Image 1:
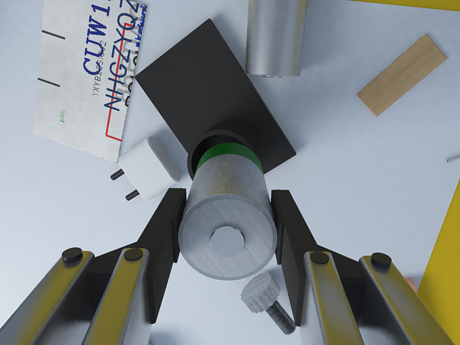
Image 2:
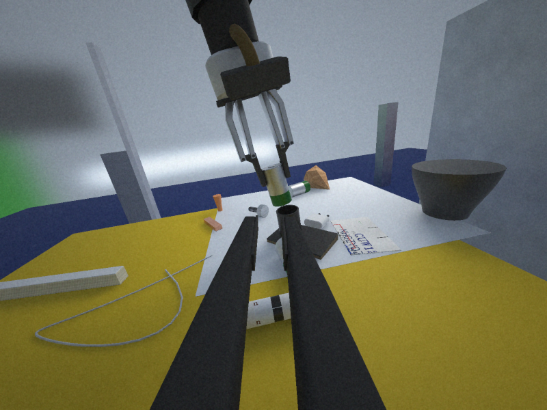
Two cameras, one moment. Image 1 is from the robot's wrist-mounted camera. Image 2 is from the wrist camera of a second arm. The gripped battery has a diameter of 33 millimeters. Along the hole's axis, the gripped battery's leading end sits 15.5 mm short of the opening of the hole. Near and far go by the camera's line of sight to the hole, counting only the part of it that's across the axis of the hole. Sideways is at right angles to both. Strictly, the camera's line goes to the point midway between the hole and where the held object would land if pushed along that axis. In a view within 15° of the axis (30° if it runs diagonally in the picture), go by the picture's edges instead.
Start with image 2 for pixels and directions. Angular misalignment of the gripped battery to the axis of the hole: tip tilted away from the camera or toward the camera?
Toward

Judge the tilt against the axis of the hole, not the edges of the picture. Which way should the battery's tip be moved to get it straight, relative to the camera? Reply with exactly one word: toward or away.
away
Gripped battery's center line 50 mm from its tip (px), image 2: x=273, y=173
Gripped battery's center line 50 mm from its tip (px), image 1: x=228, y=223
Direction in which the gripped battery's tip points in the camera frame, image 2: [0.29, 0.89, 0.35]
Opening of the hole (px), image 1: x=221, y=164

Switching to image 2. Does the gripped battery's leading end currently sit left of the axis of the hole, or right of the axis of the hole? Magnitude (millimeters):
Left, 6.3 mm
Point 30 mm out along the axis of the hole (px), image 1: x=212, y=180

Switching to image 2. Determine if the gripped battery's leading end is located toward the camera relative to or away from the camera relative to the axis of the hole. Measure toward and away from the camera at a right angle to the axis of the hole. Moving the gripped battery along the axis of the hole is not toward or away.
Toward
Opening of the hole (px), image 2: x=287, y=209
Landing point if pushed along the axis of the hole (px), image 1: x=232, y=166
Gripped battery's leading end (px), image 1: x=229, y=174
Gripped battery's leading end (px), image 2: x=282, y=202
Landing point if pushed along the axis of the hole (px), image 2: x=283, y=210
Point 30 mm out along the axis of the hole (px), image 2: x=284, y=193

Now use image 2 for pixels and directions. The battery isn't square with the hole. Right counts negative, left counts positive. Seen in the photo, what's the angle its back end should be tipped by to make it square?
-7°

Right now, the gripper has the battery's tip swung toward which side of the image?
Right

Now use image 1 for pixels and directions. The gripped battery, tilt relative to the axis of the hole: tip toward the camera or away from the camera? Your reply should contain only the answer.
Toward
